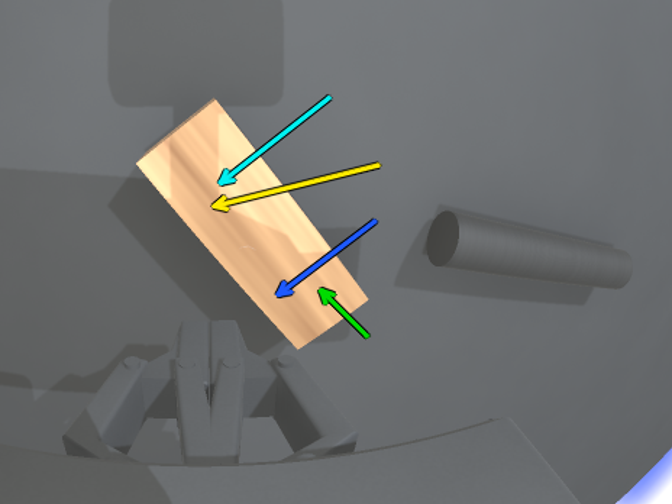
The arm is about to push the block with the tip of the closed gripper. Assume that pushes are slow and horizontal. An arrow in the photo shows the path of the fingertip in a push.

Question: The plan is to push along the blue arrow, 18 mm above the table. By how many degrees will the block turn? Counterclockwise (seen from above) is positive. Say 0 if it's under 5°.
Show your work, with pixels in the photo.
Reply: The push goes from (374, 221) to (278, 294).
In the photo, it goes mostly left.
The center of mass is at (258, 227). Projected to the push's height, it's at (259, 232).
The push's line passes below the center of mass.
Pushing left, below the center of mass, turns it clockwise.
Answer: -42
